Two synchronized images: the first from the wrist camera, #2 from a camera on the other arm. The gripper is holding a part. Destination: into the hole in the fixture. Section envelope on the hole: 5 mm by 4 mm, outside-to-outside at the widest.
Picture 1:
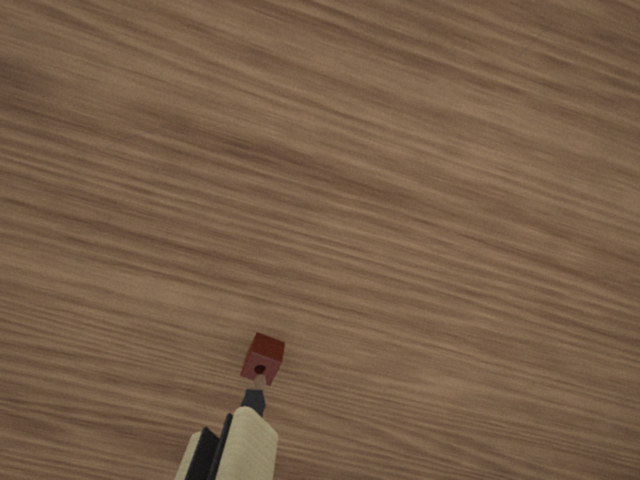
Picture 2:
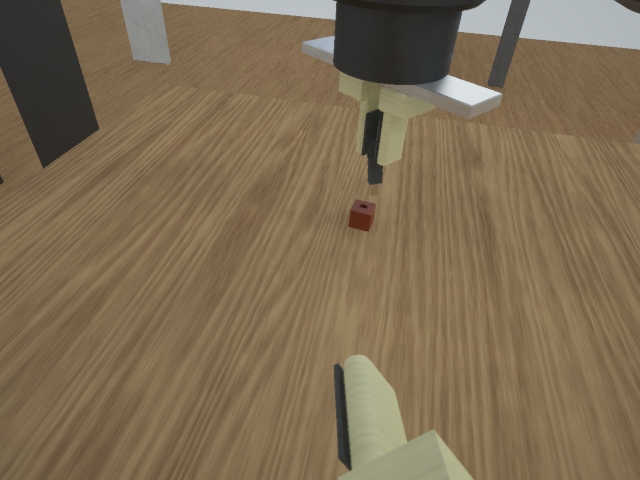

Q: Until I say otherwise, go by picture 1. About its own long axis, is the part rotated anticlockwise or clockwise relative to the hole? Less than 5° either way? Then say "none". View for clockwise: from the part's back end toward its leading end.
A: anticlockwise
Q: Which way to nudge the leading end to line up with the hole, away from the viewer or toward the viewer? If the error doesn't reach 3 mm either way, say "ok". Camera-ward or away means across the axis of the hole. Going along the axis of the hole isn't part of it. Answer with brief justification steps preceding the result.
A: Picture 1: leading end at (261, 378), hole at (260, 369)
Picture 2: leading end at (374, 194), hole at (363, 206)
Let g be the gap along the axis, d the offset away from picture 1's camera, and s the offset to the right in picture 1
s ≈ 1.2 mm
In picture 1 it looks 2.8 mm out along the axis: 0.66 g + 0.75 d = 2.8
In picture 2 it looks 5.5 mm across the axis (right is positive): -1.0 d + 0.01 s = 5.5
Solving: g = 10.5 mm, d = -5.5 mm
Answer: away
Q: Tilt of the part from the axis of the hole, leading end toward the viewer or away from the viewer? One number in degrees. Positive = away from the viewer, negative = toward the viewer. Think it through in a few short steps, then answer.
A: Leading end at (261, 378)
10 mm back along its center line: (254, 402)
If it were straight, that would be at (257, 400)
The difference has a component of 2.5 px away from the viewer
At about 2.37 px/mm, that's 2.5 / 2.37 = 1.1 mm
Its back end leans asin(1.1 / 10) = 6° that way, so its leading end points toward the viewer
Answer: -6
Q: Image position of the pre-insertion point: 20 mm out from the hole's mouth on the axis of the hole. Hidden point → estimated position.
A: (251, 411)
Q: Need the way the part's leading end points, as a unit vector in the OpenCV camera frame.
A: [0.09, -0.44, 0.89]
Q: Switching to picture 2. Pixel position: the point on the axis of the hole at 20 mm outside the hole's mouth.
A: (367, 177)
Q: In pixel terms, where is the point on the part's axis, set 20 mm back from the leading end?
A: (375, 162)
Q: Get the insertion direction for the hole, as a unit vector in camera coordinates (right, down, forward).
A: [-0.04, 0.77, 0.63]
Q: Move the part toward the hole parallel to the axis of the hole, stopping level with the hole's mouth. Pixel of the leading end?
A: (372, 208)
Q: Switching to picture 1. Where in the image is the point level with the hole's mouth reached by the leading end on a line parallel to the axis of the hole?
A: (266, 359)
